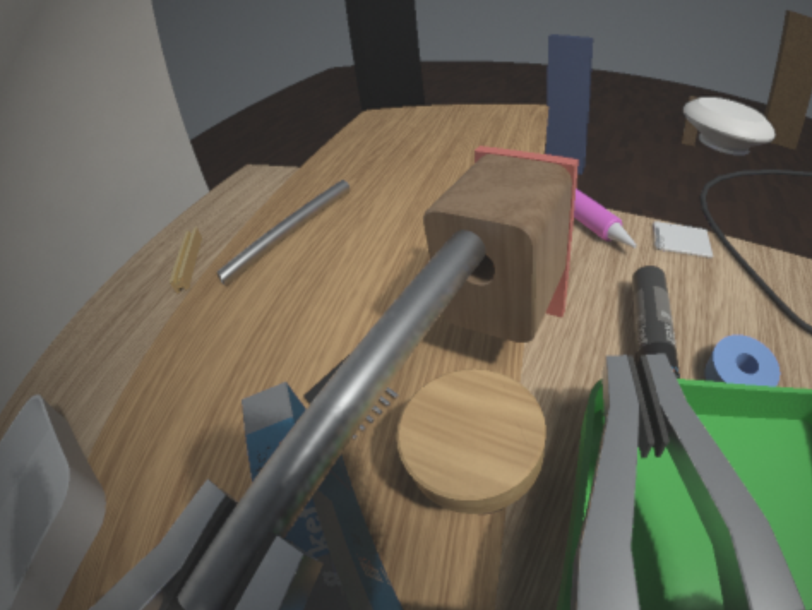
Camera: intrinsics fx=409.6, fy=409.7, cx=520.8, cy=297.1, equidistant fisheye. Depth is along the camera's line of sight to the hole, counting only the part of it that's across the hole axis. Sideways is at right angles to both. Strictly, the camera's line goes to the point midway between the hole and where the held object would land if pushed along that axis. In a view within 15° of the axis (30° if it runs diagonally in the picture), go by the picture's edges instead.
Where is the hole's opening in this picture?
[473, 266]
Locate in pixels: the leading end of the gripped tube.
[468, 246]
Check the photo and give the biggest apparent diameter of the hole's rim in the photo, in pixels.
45 px
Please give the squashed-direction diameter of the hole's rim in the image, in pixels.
30 px
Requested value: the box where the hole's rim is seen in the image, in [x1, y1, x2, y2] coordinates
[453, 247, 494, 283]
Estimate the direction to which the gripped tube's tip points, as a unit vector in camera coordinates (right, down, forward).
[0.38, -0.64, 0.66]
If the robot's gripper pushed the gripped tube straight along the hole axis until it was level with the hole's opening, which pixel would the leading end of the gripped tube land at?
[471, 241]
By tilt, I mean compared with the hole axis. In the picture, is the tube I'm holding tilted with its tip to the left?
No
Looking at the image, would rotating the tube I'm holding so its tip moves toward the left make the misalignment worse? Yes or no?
No
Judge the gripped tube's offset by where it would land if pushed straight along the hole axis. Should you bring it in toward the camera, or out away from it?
Out away from it
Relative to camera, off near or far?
Near
